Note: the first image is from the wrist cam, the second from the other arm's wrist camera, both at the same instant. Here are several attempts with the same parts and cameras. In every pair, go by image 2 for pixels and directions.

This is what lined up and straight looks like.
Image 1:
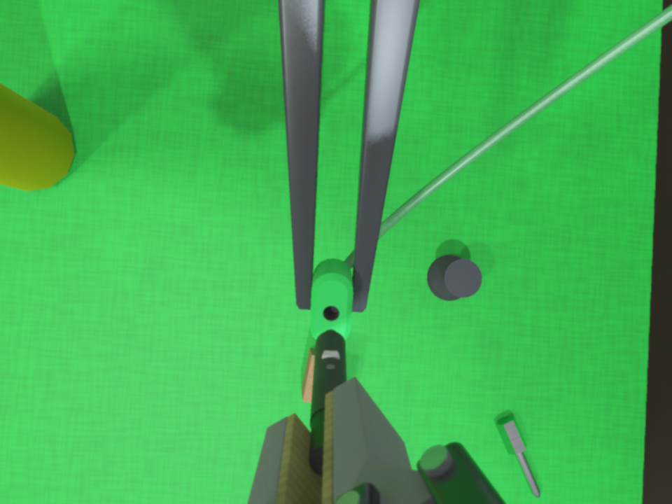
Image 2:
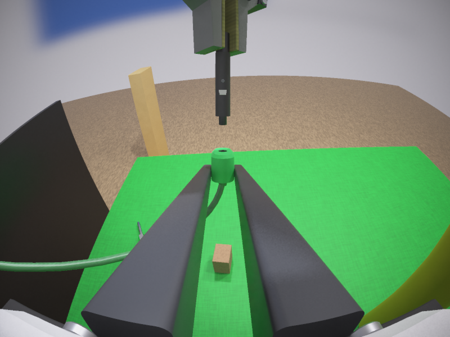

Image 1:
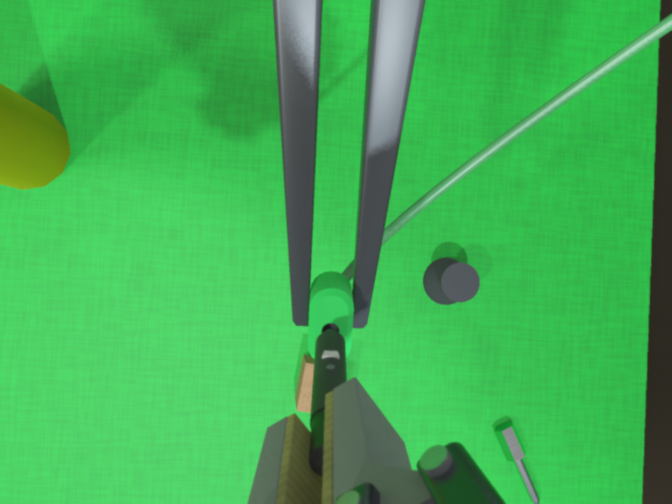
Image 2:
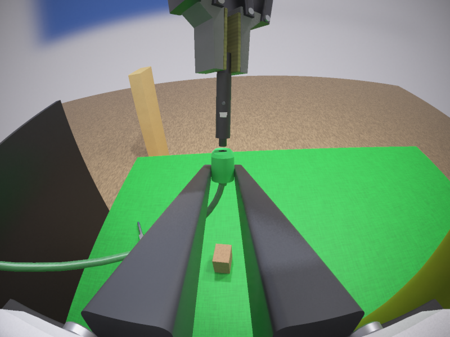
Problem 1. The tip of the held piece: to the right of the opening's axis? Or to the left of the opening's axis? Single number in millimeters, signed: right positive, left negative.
0

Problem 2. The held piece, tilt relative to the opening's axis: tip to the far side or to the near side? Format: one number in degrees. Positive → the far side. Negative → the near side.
0
